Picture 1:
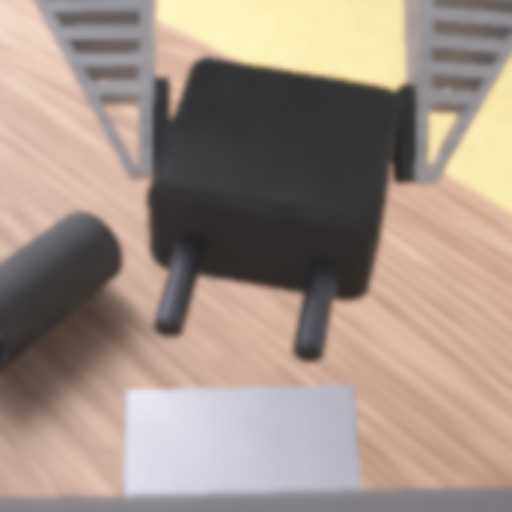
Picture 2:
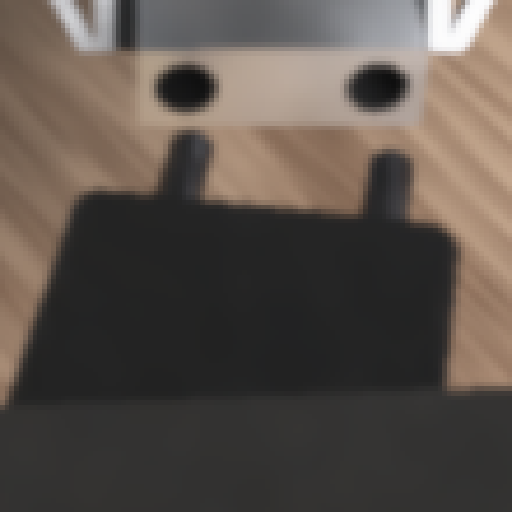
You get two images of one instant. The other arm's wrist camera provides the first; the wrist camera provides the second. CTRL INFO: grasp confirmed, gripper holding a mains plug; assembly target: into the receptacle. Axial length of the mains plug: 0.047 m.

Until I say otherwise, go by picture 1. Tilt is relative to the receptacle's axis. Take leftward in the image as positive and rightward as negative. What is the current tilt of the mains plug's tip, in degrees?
12°

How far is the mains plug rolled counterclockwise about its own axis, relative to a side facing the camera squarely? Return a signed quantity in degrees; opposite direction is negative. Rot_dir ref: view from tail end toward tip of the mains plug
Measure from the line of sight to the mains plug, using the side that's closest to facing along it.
-6

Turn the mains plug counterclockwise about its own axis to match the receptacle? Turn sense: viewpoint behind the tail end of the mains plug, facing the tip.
No

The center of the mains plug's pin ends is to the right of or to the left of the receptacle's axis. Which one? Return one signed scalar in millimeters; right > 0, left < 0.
0

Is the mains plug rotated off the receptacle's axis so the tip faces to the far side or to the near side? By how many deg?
Near side, 1 deg

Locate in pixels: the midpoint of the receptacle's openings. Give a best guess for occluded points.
(240, 406)

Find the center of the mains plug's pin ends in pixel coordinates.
(236, 343)

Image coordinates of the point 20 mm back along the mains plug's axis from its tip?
(263, 231)

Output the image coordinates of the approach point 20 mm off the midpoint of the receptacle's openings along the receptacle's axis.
(238, 281)

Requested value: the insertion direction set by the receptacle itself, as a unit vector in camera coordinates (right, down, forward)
[0.02, 0.90, -0.44]

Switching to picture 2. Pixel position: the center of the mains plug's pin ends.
(292, 152)

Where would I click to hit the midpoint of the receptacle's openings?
(282, 88)

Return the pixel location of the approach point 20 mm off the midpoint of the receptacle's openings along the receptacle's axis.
(296, 227)

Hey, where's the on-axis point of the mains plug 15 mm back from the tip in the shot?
(268, 265)

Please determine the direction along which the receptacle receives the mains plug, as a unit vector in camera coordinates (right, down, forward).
[-0.05, -0.73, 0.69]

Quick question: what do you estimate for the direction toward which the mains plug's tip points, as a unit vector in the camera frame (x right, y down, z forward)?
[0.16, -0.73, 0.67]

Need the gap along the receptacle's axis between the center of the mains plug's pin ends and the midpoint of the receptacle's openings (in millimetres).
10 mm

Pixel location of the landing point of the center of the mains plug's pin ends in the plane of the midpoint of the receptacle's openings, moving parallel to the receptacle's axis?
(285, 88)

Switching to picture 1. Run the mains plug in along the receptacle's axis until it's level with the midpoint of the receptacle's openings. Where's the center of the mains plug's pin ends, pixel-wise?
(238, 406)
